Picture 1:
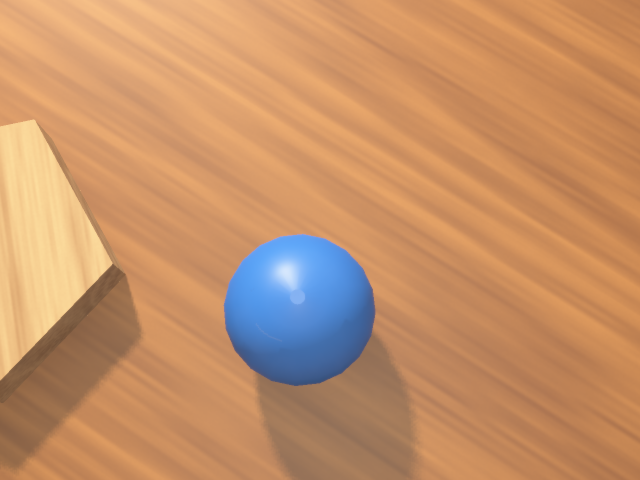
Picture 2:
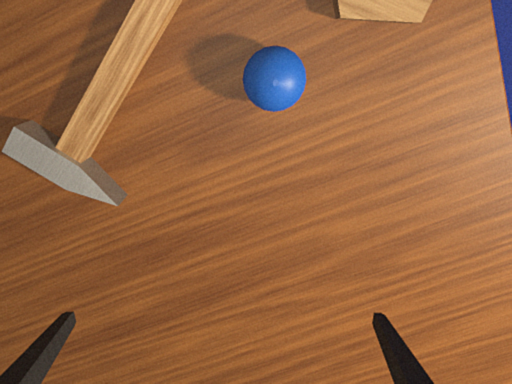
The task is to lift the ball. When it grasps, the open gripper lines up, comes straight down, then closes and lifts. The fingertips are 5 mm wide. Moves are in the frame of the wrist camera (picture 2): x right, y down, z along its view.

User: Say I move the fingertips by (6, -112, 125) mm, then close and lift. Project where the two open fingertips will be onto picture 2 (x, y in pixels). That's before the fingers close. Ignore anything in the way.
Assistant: (179, 80) and (320, 81)

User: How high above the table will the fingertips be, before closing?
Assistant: 25 mm

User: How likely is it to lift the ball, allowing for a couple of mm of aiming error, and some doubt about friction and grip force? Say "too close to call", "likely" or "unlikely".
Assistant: likely

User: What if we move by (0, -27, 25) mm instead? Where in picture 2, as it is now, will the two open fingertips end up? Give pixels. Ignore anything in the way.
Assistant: (108, 222) and (351, 223)

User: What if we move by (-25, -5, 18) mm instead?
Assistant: (31, 285) and (287, 286)
